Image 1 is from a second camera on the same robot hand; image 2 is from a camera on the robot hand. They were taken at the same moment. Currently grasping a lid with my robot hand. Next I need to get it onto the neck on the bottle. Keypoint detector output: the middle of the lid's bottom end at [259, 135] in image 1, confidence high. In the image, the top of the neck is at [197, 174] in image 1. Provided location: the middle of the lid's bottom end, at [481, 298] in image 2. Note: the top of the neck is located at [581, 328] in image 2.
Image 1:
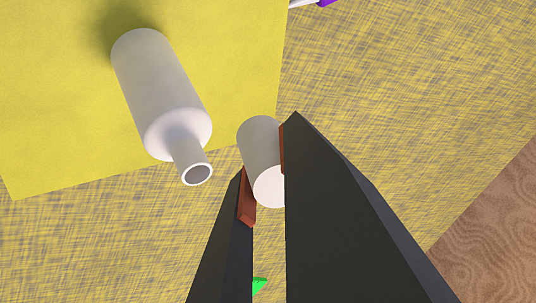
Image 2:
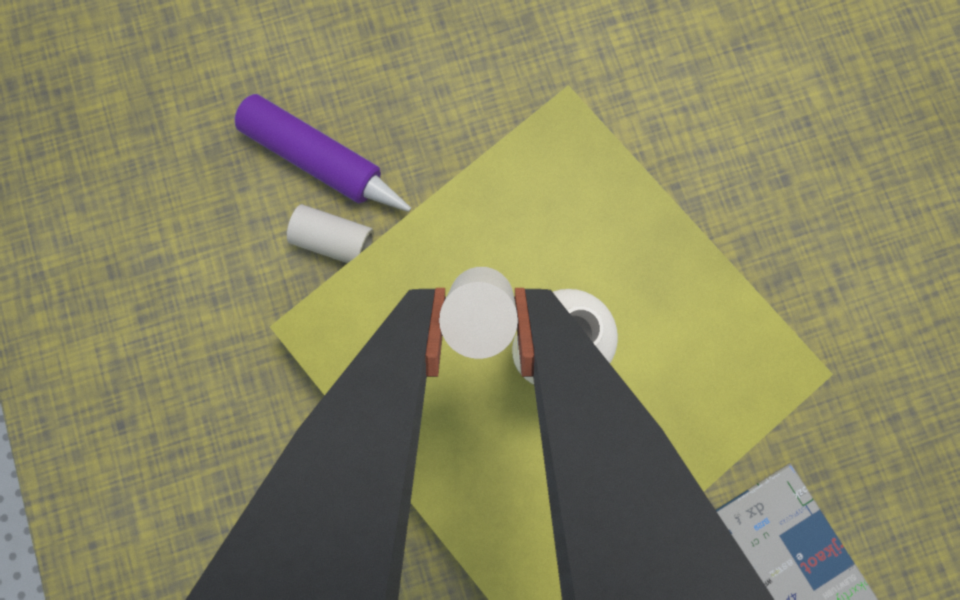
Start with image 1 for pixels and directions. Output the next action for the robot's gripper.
Swing the lid's tail end 7° right and 16° away from the camera, pivoting on its leading end. Shift the lid 23.8 mm left and 5.7 mm away from the camera. Then slide it straight on.
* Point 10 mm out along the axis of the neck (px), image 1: [207, 196]
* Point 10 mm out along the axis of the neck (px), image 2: [587, 323]
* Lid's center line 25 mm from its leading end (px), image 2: [478, 318]
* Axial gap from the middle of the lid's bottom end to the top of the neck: 2.3 mm
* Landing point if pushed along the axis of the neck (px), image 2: [481, 300]
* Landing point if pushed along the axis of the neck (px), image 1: [256, 130]
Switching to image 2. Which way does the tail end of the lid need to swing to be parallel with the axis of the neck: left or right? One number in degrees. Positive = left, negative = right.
-1
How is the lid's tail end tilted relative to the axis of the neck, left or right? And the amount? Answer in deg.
Left, 1°
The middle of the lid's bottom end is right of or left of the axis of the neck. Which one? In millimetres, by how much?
Left, 23.5 mm
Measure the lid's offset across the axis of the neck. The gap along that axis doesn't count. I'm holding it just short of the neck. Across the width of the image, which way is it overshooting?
To the left.
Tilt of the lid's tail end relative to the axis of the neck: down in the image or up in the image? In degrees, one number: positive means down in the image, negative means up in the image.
17
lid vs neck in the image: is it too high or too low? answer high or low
high
